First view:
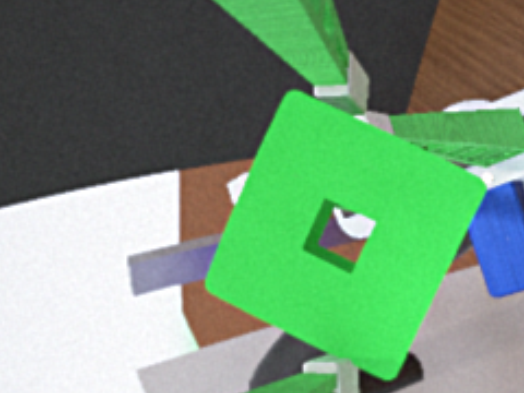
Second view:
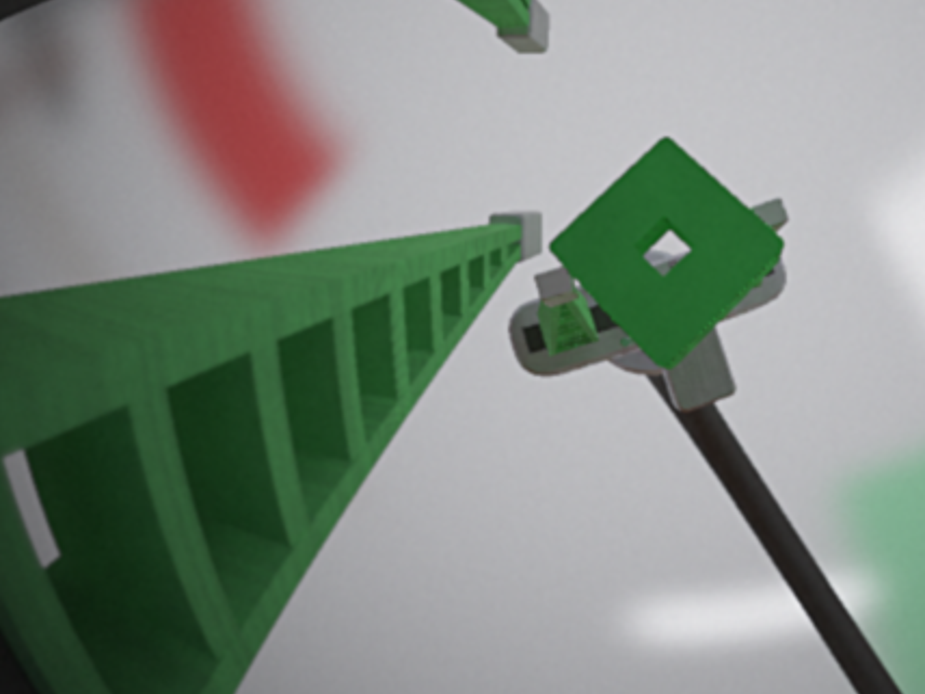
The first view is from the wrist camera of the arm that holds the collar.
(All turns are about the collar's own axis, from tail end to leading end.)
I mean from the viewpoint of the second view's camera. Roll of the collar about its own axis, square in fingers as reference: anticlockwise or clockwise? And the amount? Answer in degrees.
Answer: 25° anticlockwise
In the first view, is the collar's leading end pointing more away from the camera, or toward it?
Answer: away
